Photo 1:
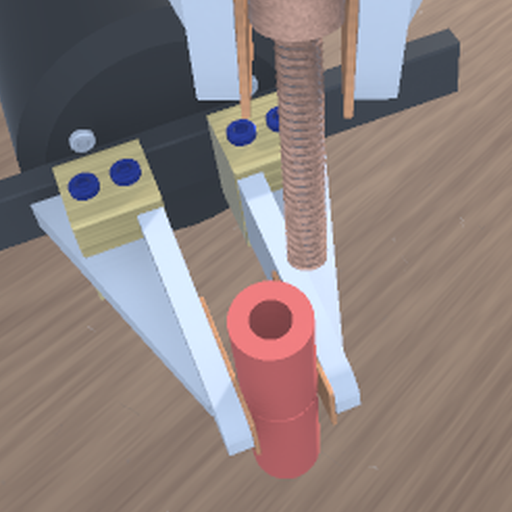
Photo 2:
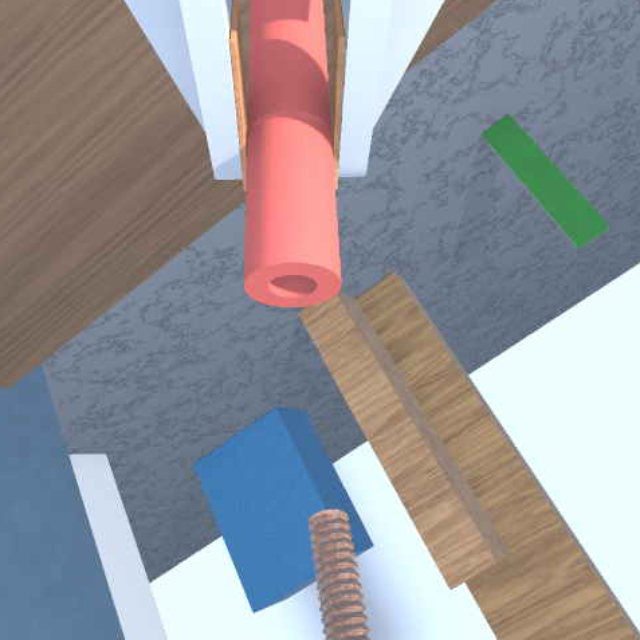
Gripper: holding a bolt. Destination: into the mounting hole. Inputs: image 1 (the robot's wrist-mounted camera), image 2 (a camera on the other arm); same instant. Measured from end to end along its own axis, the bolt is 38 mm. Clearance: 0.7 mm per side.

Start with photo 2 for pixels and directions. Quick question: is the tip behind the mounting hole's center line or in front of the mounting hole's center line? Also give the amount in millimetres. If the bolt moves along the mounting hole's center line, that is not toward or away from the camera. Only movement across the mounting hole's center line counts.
behind, 7.1 mm
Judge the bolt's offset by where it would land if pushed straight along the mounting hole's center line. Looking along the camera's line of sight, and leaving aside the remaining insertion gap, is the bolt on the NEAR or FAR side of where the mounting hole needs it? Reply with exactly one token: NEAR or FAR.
FAR
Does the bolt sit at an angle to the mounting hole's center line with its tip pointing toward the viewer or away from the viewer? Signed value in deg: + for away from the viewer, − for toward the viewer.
16
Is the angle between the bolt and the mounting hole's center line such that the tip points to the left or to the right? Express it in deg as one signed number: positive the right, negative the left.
-6
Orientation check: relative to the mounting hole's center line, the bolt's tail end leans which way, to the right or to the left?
right
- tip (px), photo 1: x=307, y=257
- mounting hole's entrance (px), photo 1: x=270, y=319
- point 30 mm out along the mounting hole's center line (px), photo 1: x=257, y=209
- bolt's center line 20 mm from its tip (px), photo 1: x=301, y=121
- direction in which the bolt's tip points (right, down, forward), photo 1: [0.05, 0.75, 0.66]
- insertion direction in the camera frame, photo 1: [0.05, 0.53, 0.85]
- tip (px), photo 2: x=327, y=517
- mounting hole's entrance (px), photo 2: x=292, y=286
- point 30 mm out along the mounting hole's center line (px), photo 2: x=298, y=536
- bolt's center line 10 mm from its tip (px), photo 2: x=342, y=609
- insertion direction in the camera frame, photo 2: [-0.02, -0.85, 0.52]
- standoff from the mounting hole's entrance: 27.2 mm
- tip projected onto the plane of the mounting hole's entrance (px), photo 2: x=318, y=308
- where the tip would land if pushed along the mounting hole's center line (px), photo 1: x=311, y=351
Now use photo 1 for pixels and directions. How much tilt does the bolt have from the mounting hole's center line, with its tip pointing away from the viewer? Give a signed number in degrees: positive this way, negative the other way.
-17
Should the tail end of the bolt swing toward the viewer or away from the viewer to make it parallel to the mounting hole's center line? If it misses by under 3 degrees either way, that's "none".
toward
